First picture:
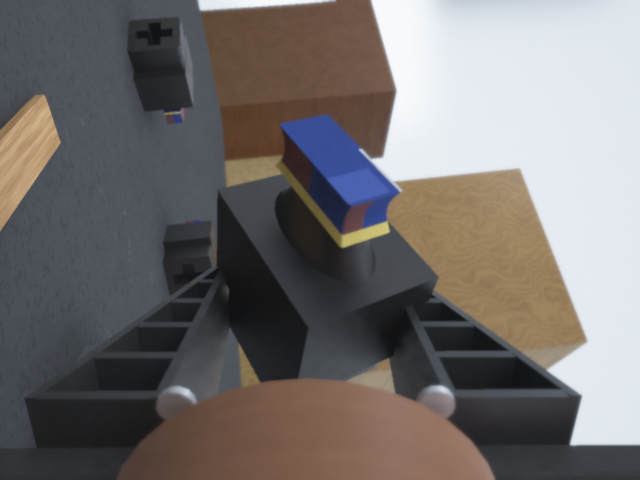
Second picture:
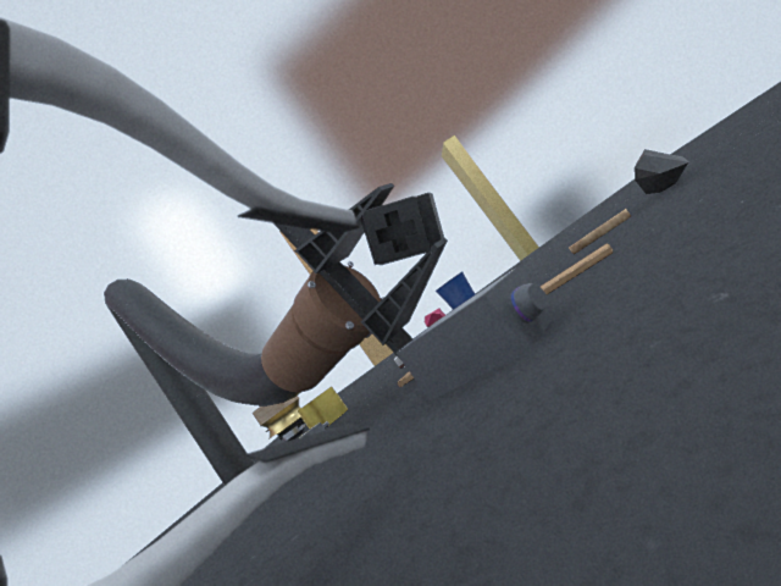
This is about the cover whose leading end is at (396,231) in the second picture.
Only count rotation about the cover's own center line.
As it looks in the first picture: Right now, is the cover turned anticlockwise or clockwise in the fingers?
anticlockwise
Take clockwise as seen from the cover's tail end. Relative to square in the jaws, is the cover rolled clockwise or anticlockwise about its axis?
anticlockwise
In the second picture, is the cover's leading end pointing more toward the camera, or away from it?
toward
